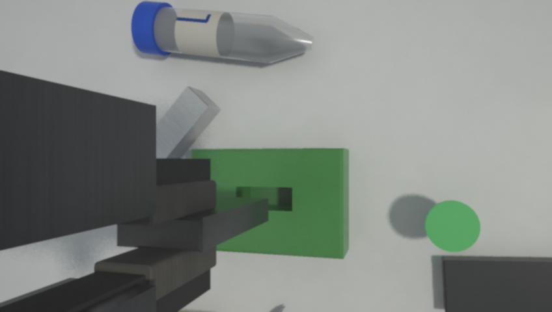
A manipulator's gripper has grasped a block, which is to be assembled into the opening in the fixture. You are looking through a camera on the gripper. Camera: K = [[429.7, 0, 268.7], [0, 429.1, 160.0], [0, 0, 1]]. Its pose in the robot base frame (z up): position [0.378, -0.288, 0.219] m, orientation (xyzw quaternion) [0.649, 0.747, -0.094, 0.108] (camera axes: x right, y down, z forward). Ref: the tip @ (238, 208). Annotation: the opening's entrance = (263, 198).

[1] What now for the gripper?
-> Shift the block 0.9 mm toward the top of the picture. Then slide it straight in.

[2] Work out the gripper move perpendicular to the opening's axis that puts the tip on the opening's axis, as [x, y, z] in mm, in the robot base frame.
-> [-0.8, -0.3, 0.0]

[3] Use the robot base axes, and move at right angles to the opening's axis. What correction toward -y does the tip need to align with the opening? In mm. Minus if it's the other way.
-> 0.3

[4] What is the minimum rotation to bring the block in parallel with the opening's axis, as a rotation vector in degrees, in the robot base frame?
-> [0, 0, 0]

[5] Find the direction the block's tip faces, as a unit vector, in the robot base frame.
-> [0.00, 0.00, -1.00]
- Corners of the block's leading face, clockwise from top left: (210, 198), (267, 199), (267, 218), (210, 216)
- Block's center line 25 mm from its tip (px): (212, 216)
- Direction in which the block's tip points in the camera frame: [0.28, 0.00, 0.96]
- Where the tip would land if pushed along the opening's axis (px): (263, 200)
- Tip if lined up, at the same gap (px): (237, 206)
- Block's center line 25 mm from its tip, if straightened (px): (212, 216)
